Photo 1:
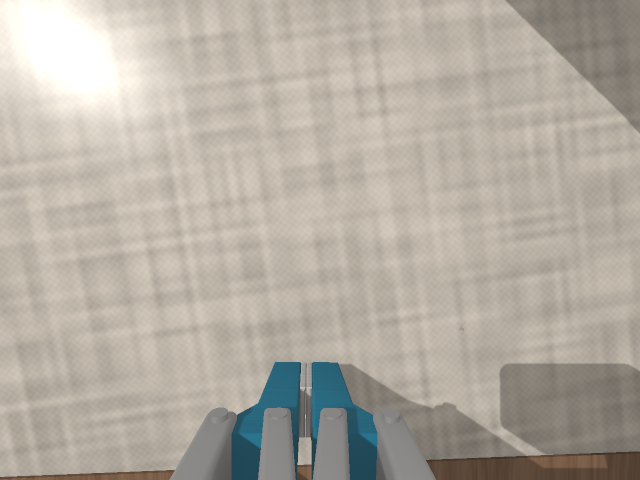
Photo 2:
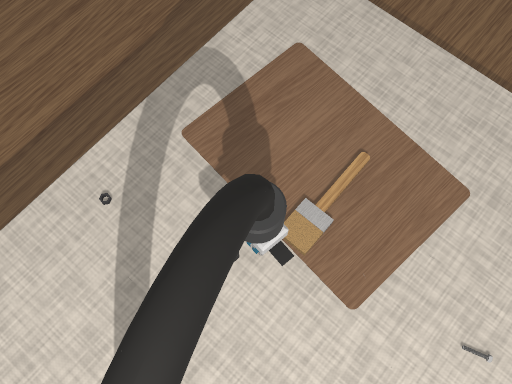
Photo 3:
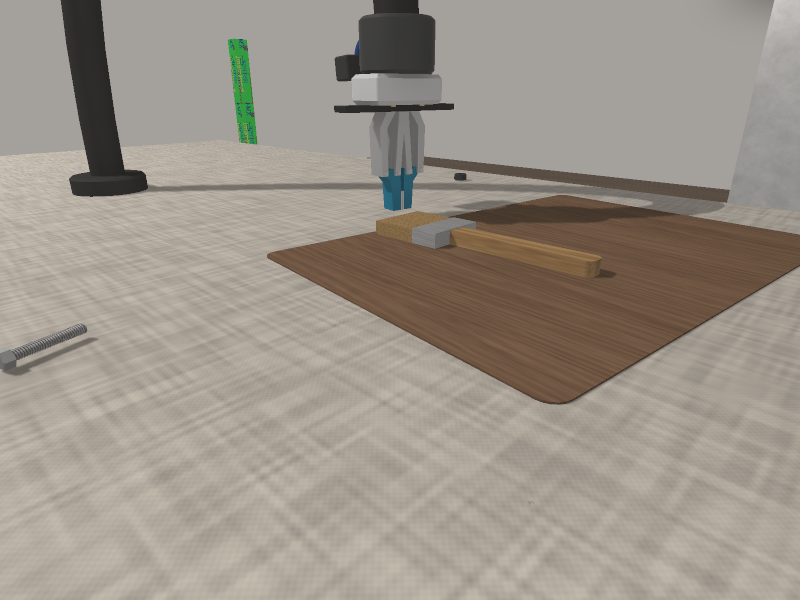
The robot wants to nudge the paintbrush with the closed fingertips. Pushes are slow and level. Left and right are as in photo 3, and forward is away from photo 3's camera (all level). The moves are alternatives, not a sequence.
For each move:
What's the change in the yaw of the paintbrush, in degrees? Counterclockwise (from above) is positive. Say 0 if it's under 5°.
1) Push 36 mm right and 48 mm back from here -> 0
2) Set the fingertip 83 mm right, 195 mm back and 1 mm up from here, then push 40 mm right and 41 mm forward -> 18
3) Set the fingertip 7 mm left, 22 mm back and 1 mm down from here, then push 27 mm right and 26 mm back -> 0
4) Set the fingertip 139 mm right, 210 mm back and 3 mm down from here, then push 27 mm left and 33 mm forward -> 0
